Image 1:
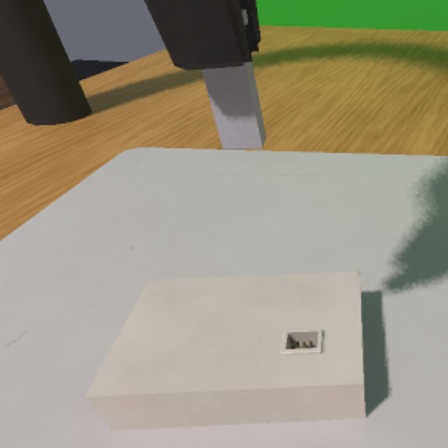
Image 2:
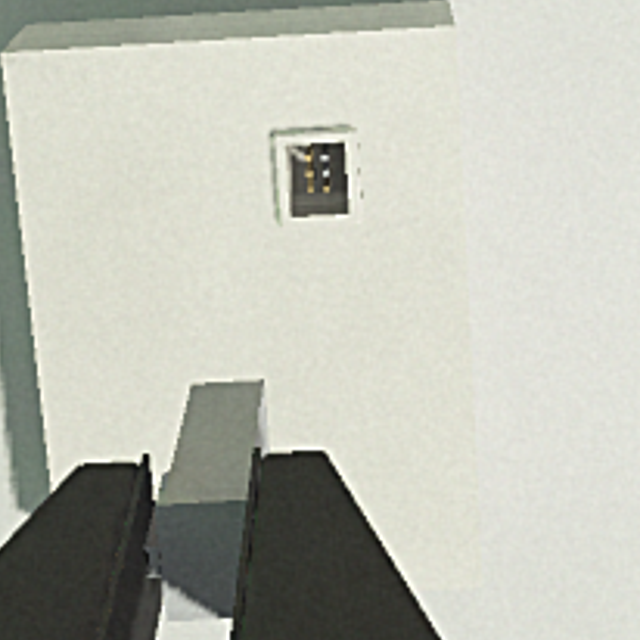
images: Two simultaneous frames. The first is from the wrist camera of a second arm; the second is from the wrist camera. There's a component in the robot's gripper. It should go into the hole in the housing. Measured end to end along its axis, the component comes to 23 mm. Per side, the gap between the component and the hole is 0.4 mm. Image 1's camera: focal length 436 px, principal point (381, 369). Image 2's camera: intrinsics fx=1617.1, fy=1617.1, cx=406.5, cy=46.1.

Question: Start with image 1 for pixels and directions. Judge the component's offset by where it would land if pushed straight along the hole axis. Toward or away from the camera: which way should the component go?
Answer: Toward the camera

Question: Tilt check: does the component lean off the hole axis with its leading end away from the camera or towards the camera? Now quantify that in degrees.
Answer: 0°

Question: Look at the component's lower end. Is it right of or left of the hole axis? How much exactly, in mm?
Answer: left, 4 mm

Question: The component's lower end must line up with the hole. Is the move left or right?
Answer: right

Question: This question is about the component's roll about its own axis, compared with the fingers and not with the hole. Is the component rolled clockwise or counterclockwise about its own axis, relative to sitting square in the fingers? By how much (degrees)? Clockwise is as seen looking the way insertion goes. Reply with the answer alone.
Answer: 0°
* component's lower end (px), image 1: (245, 144)
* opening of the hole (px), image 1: (302, 340)
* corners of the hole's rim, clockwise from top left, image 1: (287, 332), (318, 331), (317, 347), (285, 349)
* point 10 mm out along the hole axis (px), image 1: (297, 313)
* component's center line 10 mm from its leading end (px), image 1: (233, 92)
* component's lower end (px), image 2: (231, 423)
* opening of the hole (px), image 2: (317, 179)
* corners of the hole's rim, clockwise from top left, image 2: (284, 145), (345, 141), (349, 214), (290, 217)
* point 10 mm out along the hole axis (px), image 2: (315, 207)
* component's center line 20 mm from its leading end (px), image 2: (210, 542)
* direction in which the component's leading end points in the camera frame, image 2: [-0.02, -0.23, 0.97]
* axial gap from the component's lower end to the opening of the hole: 53 mm
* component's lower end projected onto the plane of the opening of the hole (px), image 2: (264, 224)
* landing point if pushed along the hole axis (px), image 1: (286, 326)
